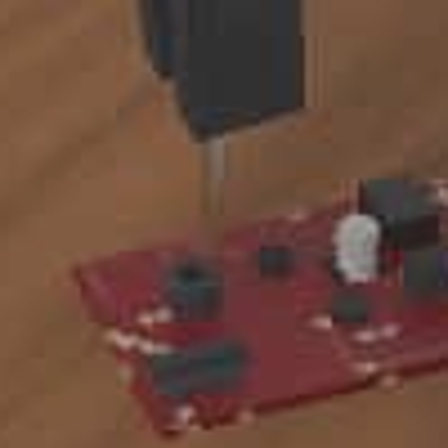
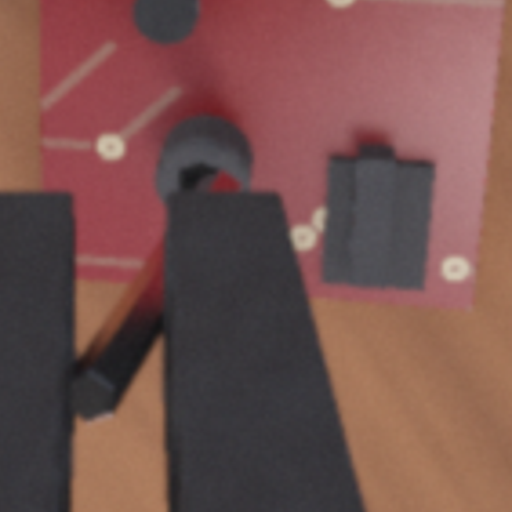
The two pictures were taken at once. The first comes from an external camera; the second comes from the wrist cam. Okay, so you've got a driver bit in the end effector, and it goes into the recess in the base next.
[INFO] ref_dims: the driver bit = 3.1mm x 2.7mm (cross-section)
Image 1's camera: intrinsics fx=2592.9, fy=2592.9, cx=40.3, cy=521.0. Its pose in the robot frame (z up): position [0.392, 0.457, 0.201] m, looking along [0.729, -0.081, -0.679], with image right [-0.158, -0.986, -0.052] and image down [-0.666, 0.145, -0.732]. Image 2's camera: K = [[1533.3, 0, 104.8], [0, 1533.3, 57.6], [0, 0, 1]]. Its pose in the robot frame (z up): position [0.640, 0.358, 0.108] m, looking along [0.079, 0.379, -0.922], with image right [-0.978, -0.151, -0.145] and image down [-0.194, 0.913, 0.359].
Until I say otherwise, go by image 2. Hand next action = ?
Tilt the driver bit's back end 9 deg right and 5 deg farther from the camera, pivoting on its tip. Shift the driver bit 1 mm left and 2 mm farther from the camera. Then guide it straight in.
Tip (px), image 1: (209, 251)
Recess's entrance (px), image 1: (191, 273)
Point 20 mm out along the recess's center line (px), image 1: (189, 136)
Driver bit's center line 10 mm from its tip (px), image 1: (213, 175)
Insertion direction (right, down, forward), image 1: [0.05, 0.73, 0.68]
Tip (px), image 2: (222, 189)
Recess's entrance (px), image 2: (201, 184)
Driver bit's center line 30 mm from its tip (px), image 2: (101, 378)
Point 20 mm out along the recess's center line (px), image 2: (173, 326)
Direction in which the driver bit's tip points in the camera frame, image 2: [0.28, -0.25, 0.93]
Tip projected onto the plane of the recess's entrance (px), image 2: (226, 165)
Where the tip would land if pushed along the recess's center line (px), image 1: (209, 278)

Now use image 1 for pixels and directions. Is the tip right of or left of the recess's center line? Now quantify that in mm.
Right, 2 mm

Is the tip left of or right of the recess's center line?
Right
